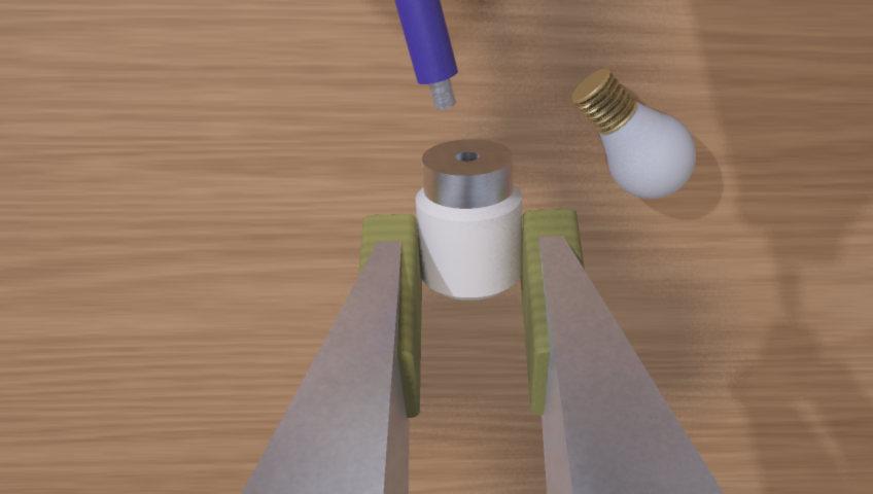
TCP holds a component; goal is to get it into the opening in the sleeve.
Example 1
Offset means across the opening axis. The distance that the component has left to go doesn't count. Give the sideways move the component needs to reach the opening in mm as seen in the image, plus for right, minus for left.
+3 mm

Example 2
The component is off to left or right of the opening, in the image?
Left

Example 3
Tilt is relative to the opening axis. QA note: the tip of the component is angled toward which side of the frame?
Right

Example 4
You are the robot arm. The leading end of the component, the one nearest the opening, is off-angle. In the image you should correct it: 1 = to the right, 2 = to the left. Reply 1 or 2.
2

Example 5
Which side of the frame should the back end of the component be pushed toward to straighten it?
Right
